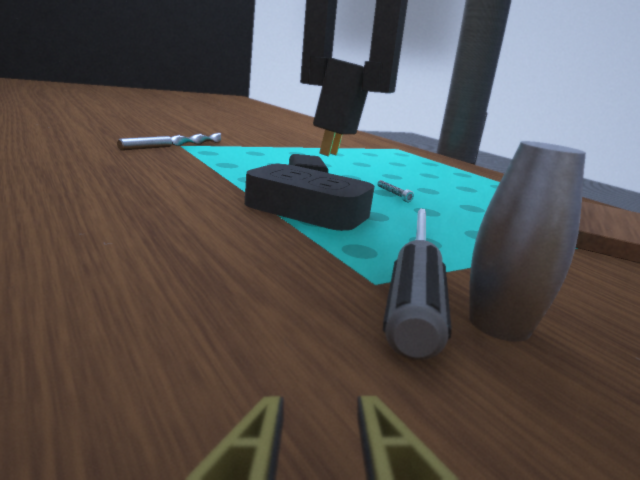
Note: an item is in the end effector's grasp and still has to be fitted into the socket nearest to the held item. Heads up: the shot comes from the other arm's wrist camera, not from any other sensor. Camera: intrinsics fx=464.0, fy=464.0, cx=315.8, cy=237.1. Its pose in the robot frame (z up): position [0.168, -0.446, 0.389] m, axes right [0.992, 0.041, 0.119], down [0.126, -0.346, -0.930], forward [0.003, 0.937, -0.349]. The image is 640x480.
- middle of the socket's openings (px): (329, 183)
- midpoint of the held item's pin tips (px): (328, 154)
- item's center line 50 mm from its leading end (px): (350, 70)
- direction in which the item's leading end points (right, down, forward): [-0.25, 0.91, 0.32]
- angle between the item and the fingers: 10°
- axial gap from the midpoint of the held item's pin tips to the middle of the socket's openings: 19.2 mm
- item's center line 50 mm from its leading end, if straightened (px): (339, 67)
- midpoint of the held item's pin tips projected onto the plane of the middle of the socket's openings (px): (324, 185)
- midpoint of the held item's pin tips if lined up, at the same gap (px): (333, 153)
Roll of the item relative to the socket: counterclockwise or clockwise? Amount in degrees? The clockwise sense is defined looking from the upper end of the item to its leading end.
counterclockwise, 1°
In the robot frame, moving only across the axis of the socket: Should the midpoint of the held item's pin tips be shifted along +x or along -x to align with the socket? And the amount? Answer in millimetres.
+x, 3.2 mm
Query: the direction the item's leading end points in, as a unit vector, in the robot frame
[-0.13, -0.03, -0.99]
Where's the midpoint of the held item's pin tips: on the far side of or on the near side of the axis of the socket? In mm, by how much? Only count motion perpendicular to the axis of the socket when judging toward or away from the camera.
Hard to tell from this view: somewhere between 12.0 mm to the near side and 0.0 mm. A closer look or another angle would help.
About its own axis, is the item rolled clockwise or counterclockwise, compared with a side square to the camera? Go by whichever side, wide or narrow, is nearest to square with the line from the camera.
clockwise
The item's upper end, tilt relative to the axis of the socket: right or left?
right
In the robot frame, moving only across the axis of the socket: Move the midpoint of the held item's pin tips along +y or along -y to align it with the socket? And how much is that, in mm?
Unclear from this view: somewhere between 5.0 mm +y and 16.0 mm +y. A closer look or another angle would help.
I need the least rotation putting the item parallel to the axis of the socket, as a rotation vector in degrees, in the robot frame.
[2, -8, 0]
